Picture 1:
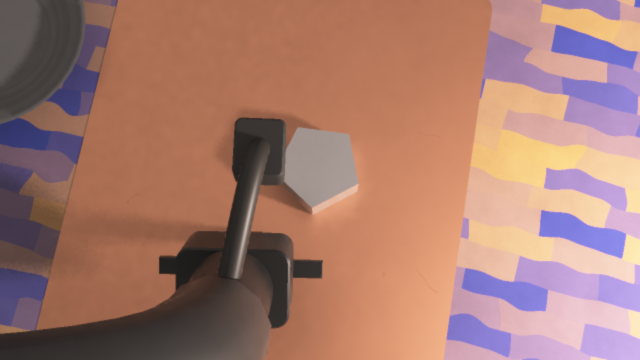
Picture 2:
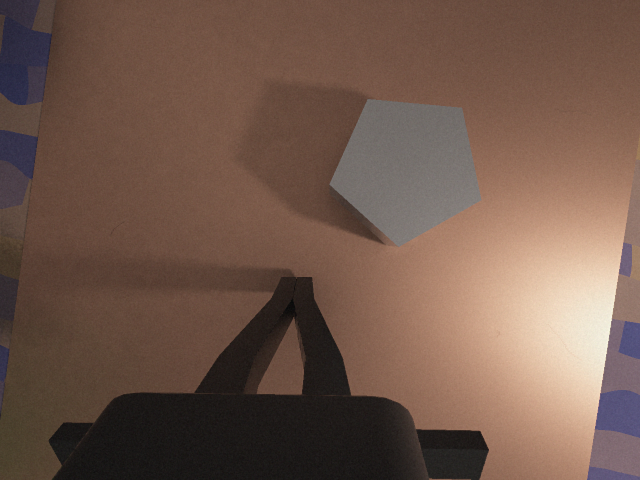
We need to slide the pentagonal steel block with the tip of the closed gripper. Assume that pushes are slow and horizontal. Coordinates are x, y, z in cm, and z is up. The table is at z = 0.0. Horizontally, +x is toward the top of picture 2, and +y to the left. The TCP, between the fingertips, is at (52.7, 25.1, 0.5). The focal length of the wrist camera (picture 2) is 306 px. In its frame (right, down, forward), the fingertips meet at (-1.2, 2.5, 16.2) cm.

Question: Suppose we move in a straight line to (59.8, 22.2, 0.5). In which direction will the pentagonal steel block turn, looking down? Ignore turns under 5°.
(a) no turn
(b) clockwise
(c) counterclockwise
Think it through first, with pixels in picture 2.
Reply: The push goes from (297, 286) to (353, 150).
In picture 2, it goes mostly up.
The center of mass is at (400, 174). Projected to the push's height, it's at (395, 178).
The push's line passes left of the center of mass.
Pushing up, left of the center of mass, turns it clockwise.
Answer: b
